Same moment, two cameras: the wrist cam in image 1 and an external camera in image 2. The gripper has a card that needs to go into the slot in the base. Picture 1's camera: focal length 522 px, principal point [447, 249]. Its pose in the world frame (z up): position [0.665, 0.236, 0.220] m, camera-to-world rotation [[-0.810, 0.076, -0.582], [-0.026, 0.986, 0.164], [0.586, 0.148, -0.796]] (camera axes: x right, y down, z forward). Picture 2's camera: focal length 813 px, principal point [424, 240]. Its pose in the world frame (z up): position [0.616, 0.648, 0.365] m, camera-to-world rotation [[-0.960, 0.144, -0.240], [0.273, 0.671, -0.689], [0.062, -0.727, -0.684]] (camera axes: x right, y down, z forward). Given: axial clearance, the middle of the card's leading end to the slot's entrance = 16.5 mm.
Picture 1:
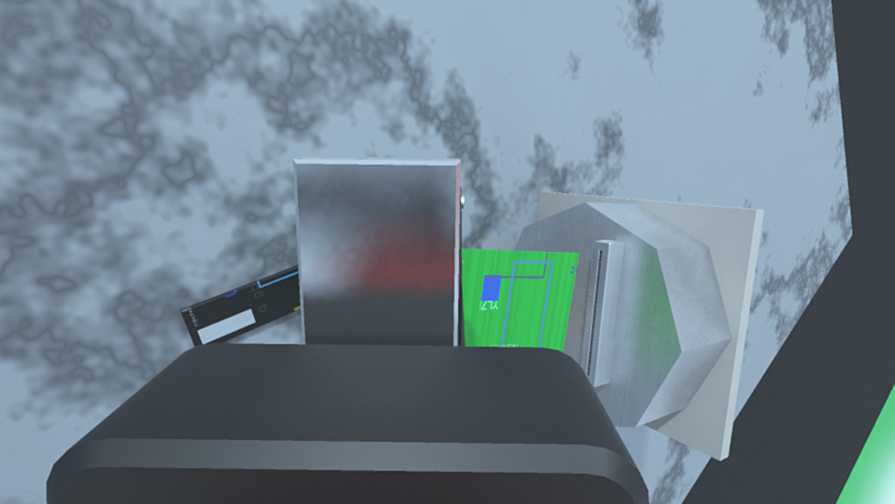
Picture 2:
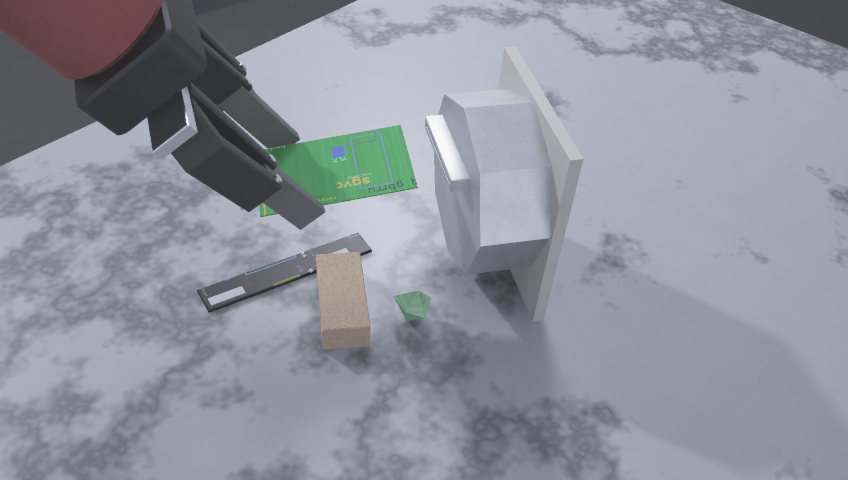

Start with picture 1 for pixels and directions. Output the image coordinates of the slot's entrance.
[593, 314]
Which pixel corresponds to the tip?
[567, 319]
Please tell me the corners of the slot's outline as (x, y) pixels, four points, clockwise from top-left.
[599, 252], [601, 253], [588, 374], [586, 373]
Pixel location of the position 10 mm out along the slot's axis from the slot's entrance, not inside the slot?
[578, 316]
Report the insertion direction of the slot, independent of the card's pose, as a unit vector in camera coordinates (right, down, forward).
[0.81, -0.03, 0.59]
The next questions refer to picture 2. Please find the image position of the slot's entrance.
[437, 152]
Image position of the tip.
[409, 155]
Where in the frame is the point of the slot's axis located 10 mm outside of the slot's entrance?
[420, 154]
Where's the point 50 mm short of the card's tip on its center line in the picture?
[321, 171]
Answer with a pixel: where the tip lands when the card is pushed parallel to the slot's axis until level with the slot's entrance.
[437, 152]
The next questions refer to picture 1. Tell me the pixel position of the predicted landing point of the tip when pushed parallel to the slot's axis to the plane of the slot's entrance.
[594, 314]
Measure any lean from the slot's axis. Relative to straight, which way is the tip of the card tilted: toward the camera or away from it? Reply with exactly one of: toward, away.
toward
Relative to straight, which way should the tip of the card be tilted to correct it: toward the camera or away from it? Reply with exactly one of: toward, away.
away
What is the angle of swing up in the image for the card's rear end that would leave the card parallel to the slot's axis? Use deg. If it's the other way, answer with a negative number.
-5
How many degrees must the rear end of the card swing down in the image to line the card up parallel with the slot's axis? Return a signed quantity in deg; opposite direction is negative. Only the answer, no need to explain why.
5
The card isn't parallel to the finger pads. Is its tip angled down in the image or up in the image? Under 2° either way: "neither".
down
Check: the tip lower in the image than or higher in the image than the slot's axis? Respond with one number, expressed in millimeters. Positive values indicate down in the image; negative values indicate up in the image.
0.1
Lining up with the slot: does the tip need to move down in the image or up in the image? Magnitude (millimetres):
up, 0.1 mm
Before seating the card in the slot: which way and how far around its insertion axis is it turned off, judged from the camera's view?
clockwise 3°
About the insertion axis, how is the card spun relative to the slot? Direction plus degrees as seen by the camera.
CW 3°
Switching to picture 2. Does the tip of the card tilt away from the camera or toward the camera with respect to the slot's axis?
toward
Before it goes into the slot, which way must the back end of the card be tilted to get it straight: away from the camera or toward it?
The back end must be tilted 7° toward the camera.
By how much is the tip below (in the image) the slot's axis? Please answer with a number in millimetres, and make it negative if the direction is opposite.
0.0
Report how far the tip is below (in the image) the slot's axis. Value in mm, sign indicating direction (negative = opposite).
0.0
